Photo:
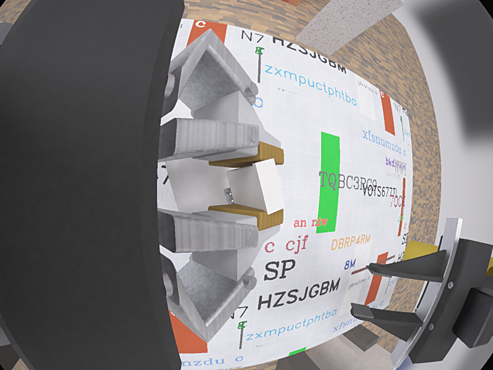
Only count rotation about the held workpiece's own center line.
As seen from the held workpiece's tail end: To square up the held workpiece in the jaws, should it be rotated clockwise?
Yes
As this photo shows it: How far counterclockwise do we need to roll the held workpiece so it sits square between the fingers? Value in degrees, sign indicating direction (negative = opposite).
-17
